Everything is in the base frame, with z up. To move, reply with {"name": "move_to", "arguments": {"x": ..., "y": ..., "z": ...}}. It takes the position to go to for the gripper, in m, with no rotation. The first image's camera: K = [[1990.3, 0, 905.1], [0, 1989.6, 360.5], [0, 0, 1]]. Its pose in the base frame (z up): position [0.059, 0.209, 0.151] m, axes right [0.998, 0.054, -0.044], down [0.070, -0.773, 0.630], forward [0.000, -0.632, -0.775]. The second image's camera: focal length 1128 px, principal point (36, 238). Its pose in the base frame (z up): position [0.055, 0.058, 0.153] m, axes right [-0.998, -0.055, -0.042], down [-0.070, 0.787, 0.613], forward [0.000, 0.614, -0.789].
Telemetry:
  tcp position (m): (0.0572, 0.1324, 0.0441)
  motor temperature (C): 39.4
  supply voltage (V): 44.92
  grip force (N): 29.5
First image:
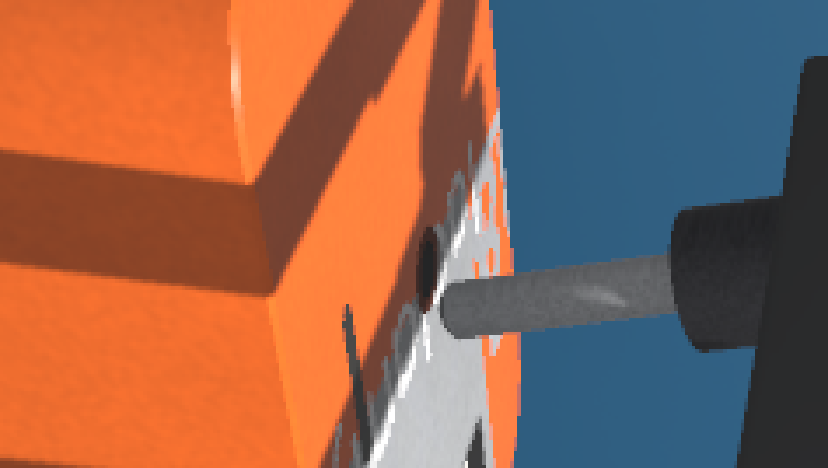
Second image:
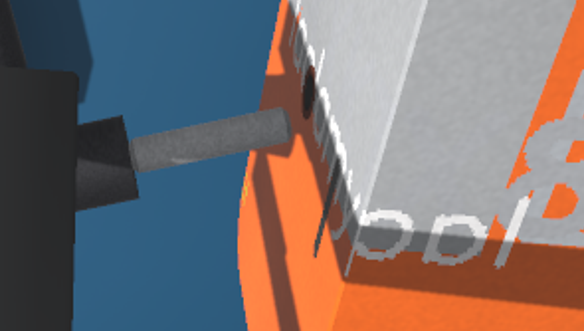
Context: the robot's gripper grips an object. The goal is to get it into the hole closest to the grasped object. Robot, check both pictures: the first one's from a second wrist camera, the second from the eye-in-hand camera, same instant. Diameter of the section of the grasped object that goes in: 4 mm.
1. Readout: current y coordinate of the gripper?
0.1324
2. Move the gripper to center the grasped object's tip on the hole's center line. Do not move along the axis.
{"name": "move_to", "arguments": {"x": 0.0572, "y": 0.1315, "z": 0.0384}}
